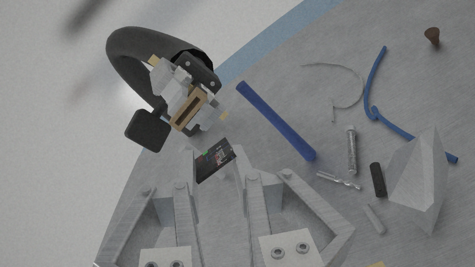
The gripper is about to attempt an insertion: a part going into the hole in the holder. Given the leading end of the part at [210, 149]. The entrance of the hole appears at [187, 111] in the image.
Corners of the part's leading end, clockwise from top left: [193, 160], [225, 136], [227, 139], [196, 162]
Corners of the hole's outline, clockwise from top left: [196, 96], [200, 99], [178, 126], [174, 123]
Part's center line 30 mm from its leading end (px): [215, 167]
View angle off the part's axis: 18.4°
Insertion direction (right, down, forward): [-0.11, -0.35, 0.93]
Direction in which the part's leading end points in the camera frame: [-0.19, -0.24, 0.95]
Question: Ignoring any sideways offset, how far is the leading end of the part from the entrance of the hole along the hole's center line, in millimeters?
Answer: Hard to tell at this size: roughly 19 to 39 mm. A closer look would settle it.
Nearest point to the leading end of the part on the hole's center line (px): [182, 128]
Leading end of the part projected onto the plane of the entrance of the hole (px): [209, 130]
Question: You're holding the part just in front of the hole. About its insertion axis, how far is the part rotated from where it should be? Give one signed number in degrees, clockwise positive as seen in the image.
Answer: +13.8°
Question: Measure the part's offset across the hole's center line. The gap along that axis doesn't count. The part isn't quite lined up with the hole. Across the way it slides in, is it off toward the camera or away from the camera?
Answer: away
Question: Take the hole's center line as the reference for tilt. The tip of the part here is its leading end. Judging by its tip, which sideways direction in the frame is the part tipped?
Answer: Left
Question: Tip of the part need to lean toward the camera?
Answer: Yes
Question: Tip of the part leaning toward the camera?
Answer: No
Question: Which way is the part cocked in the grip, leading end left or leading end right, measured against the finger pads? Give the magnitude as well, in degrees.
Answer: Left, 3.6°
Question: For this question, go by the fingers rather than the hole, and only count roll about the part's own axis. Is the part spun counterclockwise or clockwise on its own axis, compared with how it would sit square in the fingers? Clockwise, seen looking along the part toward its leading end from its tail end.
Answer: Counterclockwise
